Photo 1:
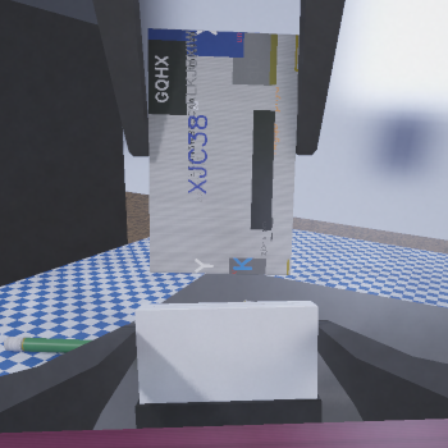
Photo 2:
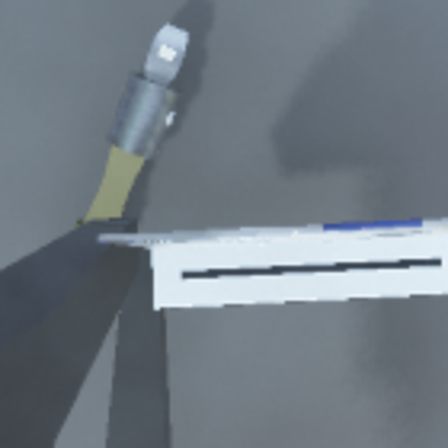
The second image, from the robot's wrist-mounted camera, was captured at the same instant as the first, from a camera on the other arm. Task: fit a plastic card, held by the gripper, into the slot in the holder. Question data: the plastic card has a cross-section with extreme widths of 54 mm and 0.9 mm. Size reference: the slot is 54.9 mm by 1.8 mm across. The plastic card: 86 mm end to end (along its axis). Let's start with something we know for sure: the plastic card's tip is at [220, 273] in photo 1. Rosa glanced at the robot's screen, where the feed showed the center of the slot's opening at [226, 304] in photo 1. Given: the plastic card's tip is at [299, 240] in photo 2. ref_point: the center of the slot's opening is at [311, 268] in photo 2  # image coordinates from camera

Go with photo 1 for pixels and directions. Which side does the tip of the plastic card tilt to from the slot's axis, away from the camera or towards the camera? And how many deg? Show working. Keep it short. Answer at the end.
Tip at [220, 273]
50 mm back along its center line: [223, 137]
If it were straight, that would be at [217, 137]
The difference has a component of 0.1 px towards the camera
At about 0.61 px/mm, that's 0.1 / 0.61 = 0.2 mm
Its tail end leans asin(0.2 / 50) = 0° that way
Answer: 0°
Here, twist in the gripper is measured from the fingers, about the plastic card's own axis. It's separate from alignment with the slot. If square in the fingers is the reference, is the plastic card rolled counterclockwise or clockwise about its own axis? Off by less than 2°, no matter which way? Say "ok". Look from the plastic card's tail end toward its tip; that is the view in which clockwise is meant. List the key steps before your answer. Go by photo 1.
Across its tip, its midline runs from [153, 272] to [286, 275]
Square in the fingers, that would run from [153, 272] to [286, 275]
So it's rolled about 0°
Answer: ok
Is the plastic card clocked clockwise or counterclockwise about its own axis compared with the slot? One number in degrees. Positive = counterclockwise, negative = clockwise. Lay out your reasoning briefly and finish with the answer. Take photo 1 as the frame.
Across its tip, its midline runs from [153, 272] to [286, 275]
Matched to the slot, that would run from [153, 272] to [286, 275]
So it's rolled about 0°
Answer: 0
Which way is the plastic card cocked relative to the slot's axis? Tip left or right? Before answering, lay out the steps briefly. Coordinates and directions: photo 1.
Tip at [220, 273]
50 mm back along its center line: [223, 137]
If it were straight, that would be at [217, 137]
The difference has a component of 5.5 px right
At about 2.72 px/mm, that's 5.5 / 2.72 = 2.0 mm
Its tail end leans asin(2.0 / 50) = 2° that way, so its tip points left
Answer: Left
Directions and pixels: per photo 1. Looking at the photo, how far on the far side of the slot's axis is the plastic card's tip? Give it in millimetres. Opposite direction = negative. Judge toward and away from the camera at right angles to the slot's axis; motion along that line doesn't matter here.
+5.9
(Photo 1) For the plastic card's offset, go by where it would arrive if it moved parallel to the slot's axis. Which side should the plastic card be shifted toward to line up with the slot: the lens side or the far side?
the lens side
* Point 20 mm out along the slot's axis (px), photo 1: [225, 251]
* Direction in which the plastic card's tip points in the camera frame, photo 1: [-0.02, 0.99, 0.16]
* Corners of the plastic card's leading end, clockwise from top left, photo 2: [170, 244], [426, 231], [427, 236], [170, 248]
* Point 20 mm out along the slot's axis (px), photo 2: [311, 269]
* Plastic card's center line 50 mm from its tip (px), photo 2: [309, 234]
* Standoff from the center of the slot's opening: 11.2 mm
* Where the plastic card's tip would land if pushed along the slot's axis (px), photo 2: [300, 241]
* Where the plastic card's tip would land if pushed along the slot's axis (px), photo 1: [221, 302]
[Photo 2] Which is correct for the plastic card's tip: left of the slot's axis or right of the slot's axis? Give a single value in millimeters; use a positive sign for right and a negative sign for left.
-2.4
